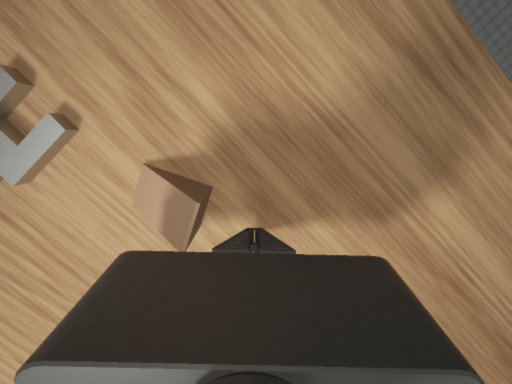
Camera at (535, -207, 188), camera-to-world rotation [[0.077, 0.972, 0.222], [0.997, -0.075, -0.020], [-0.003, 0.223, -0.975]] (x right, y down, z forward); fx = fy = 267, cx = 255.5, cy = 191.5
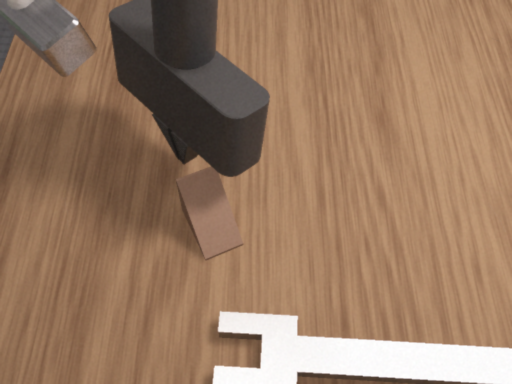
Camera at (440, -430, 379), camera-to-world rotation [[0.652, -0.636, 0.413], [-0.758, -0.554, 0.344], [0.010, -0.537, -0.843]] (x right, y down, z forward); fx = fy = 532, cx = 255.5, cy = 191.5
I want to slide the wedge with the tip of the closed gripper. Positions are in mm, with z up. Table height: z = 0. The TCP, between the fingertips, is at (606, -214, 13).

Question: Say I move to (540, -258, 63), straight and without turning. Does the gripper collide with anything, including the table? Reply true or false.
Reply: true

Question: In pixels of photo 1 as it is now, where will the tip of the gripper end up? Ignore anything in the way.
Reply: (146, 149)

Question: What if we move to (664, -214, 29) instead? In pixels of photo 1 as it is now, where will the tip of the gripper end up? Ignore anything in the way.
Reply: (260, 322)

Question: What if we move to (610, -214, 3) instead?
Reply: (254, 235)
